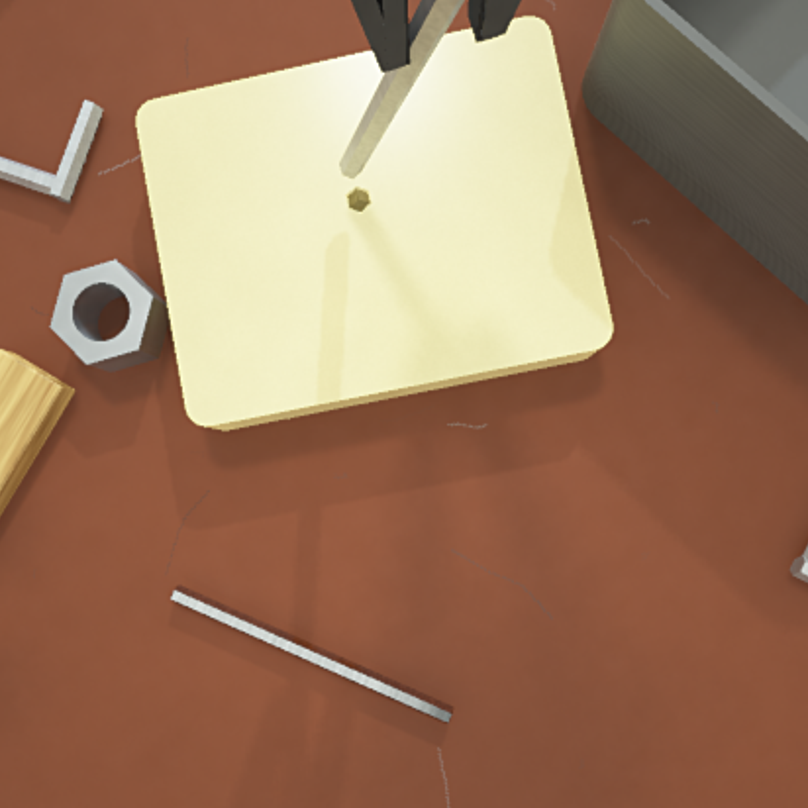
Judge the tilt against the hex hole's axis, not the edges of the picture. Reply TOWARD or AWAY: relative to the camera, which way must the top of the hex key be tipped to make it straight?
AWAY
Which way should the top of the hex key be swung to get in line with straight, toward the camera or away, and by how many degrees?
Away from the camera, 8°
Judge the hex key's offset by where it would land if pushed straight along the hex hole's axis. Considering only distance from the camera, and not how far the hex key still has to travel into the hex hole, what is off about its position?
It is too far from the camera
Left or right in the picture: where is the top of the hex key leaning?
Right
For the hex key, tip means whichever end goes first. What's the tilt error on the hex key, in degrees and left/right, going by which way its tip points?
19° left
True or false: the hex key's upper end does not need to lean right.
true
